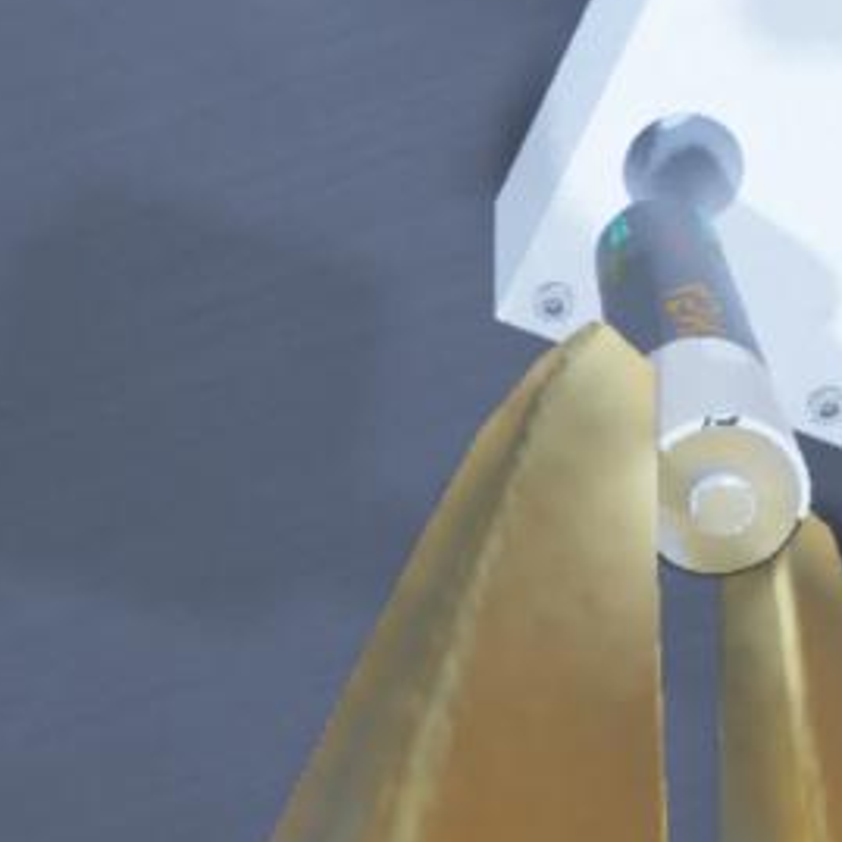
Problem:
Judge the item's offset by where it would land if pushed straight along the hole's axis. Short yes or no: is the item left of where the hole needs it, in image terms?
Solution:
Yes

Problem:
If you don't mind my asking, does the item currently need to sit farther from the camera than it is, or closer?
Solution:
closer

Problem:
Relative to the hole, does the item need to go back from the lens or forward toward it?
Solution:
Forward toward the lens, 1 mm.

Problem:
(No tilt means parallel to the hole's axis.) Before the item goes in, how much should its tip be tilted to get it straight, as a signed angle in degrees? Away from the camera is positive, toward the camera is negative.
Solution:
-3°

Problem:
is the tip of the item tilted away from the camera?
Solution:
yes

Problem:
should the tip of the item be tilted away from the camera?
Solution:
no
